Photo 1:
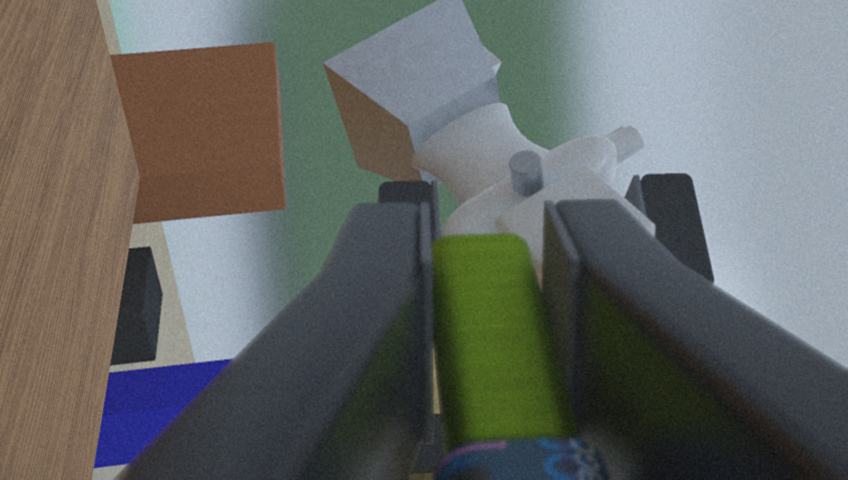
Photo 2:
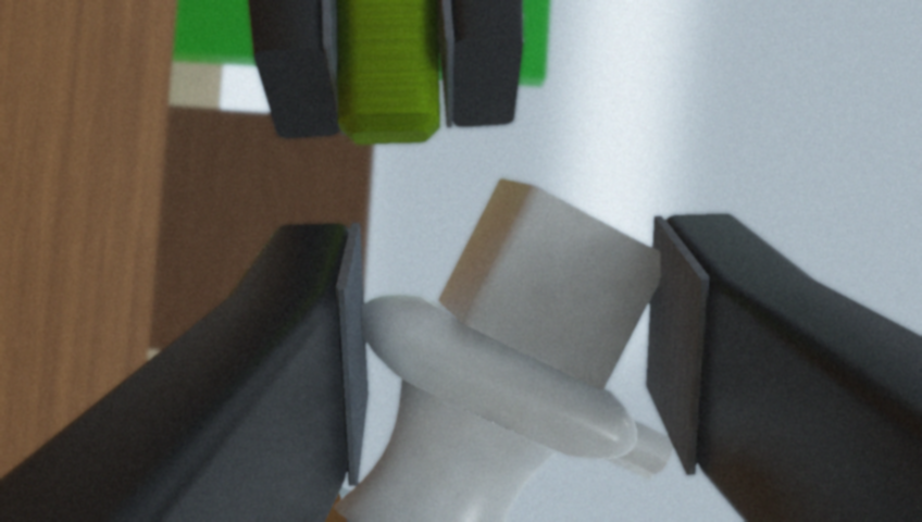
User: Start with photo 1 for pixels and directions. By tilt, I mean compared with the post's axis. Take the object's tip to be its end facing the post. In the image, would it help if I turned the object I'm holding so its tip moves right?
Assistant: No
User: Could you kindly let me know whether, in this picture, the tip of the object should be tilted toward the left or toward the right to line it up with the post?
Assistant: The tip should be tilted toward the left.
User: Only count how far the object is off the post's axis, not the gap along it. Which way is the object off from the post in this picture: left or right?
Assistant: right
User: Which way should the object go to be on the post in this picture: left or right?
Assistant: left
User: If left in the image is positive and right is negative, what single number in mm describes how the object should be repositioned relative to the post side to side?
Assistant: +19 mm
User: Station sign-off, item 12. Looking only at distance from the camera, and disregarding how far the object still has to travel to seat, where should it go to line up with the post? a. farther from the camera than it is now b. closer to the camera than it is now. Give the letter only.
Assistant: b
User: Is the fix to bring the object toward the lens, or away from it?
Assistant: Toward the lens, 23 mm.
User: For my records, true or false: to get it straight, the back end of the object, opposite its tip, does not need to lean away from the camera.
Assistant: False
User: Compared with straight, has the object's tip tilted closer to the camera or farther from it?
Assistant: Farther from the camera.
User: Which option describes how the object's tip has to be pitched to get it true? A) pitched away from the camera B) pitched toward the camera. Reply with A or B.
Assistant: B
